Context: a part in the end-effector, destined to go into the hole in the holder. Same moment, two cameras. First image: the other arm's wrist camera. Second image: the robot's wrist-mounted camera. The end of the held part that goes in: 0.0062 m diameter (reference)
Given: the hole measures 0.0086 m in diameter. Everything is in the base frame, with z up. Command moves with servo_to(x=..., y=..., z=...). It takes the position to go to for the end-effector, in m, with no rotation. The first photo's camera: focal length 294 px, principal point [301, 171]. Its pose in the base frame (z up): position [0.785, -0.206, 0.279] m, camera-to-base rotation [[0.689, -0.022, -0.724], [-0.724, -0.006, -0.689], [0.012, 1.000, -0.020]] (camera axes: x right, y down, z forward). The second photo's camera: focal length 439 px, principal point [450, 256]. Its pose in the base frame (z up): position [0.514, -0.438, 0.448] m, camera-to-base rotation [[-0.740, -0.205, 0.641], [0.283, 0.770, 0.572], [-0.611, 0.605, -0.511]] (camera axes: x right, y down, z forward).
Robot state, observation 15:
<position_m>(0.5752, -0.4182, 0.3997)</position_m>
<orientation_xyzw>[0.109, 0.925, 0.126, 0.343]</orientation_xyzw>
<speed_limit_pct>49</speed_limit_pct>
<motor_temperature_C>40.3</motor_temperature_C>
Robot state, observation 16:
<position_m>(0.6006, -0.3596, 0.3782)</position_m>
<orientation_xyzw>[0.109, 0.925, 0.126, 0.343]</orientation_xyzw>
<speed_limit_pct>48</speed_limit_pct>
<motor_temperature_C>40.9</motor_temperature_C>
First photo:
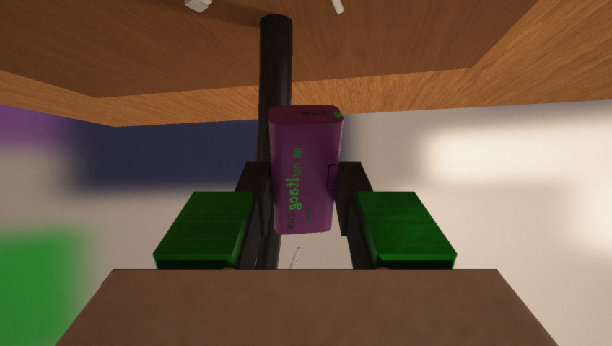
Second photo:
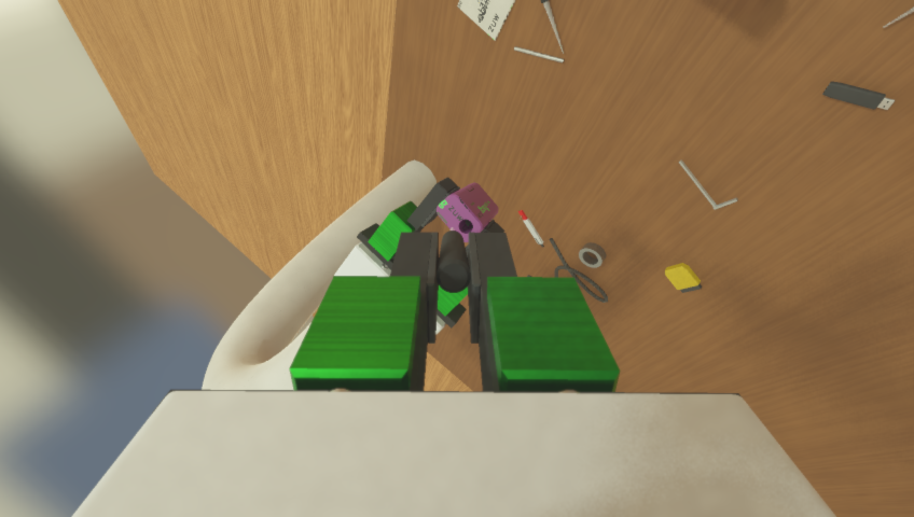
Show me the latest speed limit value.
48%

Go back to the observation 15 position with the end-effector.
servo_to(x=0.5752, y=-0.4182, z=0.3997)

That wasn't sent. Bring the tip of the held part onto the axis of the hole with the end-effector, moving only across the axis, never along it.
servo_to(x=0.5981, y=-0.3563, z=0.3784)
